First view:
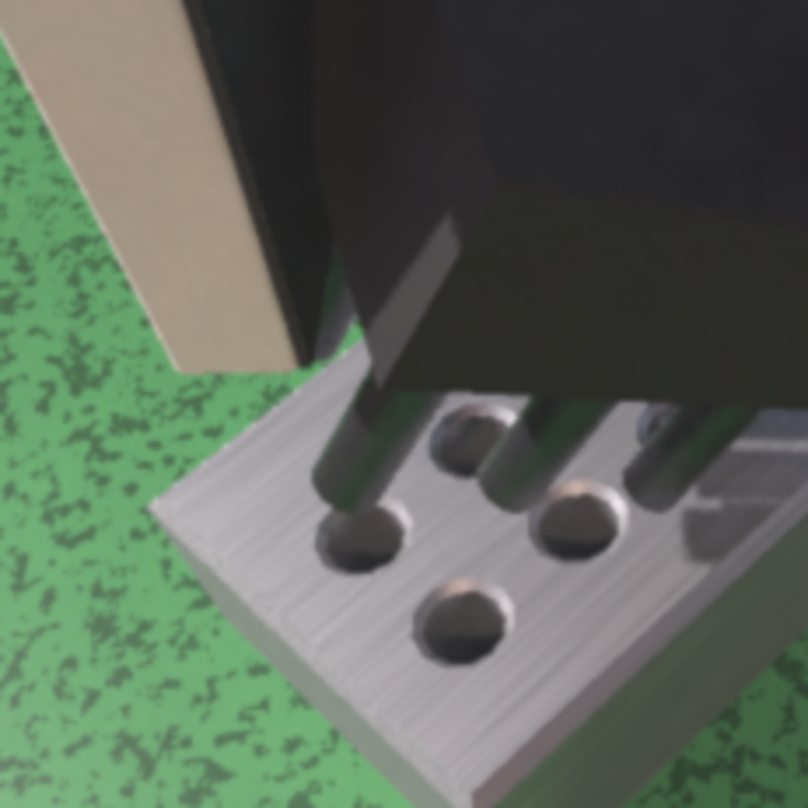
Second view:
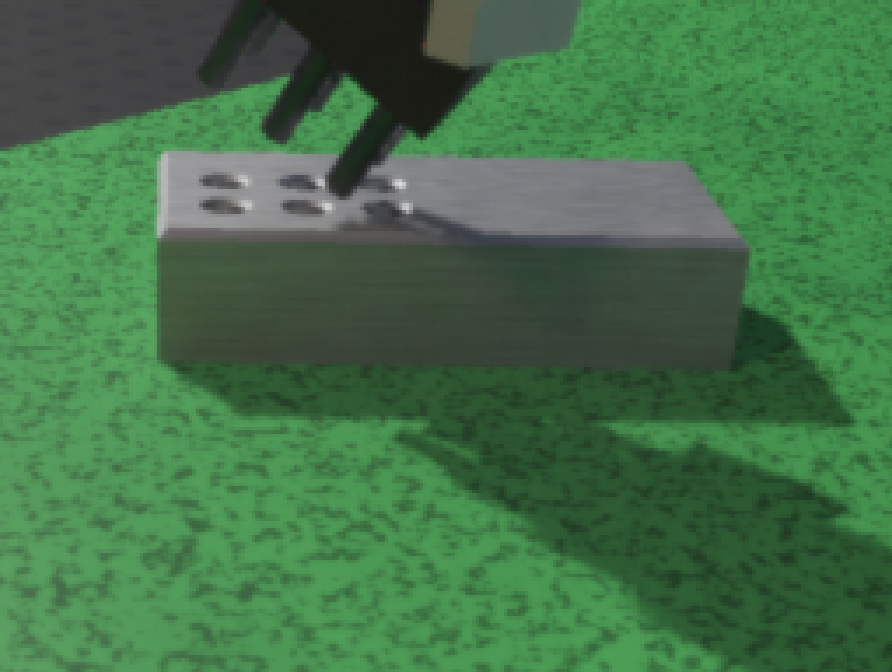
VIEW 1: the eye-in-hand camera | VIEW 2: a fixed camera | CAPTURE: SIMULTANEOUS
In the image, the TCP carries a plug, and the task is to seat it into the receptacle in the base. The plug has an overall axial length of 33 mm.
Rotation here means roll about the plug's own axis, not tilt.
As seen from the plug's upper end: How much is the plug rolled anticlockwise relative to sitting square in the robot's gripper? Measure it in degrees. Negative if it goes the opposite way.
20
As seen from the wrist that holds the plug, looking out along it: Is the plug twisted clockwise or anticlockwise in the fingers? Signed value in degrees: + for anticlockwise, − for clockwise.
20
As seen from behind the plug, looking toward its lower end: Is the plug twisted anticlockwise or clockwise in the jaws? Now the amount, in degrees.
anticlockwise, 20°
